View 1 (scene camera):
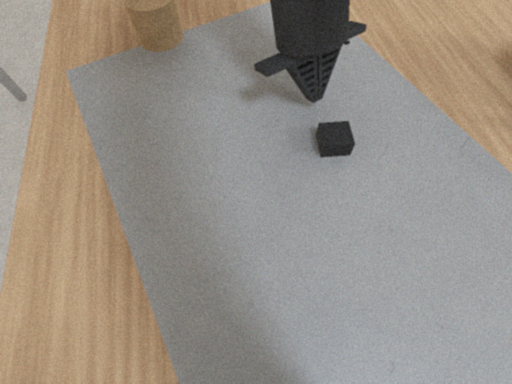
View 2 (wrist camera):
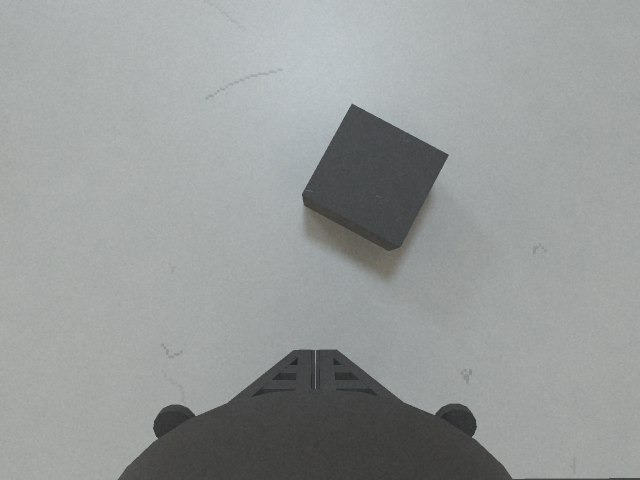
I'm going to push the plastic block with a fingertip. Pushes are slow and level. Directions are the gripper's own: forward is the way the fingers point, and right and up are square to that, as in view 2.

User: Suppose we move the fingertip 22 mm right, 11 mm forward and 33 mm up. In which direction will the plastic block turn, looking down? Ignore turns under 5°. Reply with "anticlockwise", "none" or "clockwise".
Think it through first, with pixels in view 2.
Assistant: The push goes from [315, 369] to [403, 226].
In view 2, it goes mostly up.
The center of mass is at [371, 181].
The push's line passes right of the center of mass.
Pushing up, right of the center of mass, turns it counterclockwise.
Answer: anticlockwise

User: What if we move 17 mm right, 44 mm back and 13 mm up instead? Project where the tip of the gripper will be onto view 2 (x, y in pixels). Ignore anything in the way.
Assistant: [441, 454]

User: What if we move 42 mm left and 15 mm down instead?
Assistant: [146, 424]

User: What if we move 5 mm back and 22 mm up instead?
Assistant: [315, 293]
